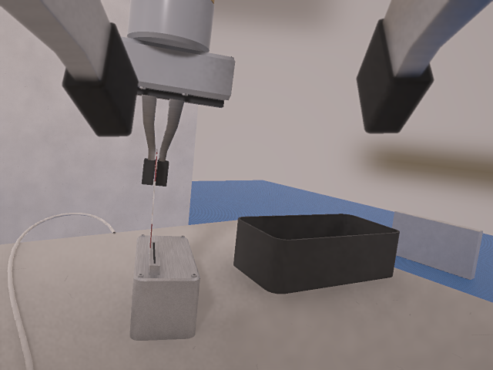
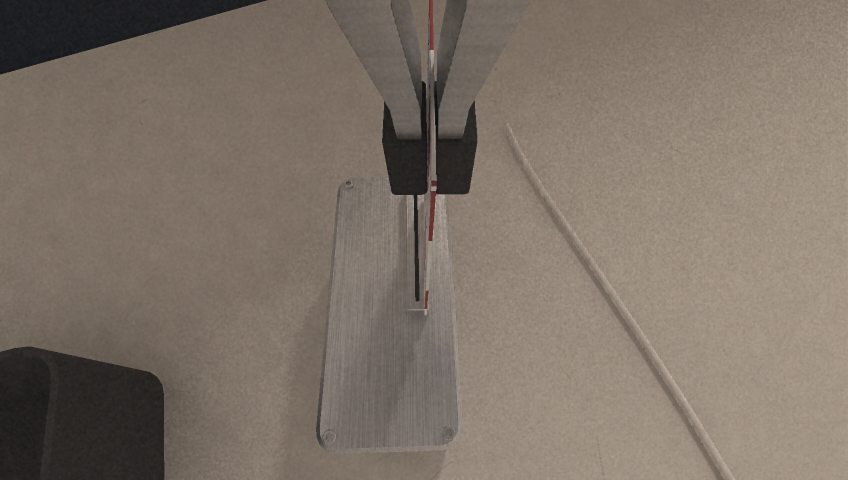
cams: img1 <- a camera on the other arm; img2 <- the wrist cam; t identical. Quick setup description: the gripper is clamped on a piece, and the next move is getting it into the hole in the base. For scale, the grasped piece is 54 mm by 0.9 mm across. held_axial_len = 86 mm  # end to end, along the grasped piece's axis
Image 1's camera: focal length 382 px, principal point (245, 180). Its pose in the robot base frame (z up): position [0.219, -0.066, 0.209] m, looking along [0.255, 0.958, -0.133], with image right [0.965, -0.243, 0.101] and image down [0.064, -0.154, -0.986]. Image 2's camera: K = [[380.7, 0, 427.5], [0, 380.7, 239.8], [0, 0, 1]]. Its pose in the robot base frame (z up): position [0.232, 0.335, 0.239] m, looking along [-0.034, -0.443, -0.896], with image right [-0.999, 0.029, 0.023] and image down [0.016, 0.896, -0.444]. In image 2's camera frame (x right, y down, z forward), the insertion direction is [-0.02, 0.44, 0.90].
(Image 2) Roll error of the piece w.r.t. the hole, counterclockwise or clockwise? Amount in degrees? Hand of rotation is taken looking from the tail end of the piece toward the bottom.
Clockwise, 1°
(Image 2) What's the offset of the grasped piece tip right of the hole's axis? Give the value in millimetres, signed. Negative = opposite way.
3.8
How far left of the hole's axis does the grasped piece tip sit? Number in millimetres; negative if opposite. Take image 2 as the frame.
-3.8
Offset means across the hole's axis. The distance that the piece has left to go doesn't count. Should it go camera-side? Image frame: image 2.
No.
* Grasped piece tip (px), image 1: (150, 248)
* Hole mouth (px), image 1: (154, 252)
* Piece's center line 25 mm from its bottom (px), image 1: (152, 220)
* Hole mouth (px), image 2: (416, 238)
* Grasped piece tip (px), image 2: (425, 250)
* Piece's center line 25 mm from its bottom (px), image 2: (426, 221)
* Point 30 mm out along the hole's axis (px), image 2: (416, 200)
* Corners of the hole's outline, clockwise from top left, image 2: (413, 185), (417, 185), (419, 299), (415, 299)
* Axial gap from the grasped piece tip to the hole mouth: 1.6 mm
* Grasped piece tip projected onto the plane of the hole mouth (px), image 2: (425, 252)
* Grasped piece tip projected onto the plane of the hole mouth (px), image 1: (149, 249)
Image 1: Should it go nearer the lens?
Yes
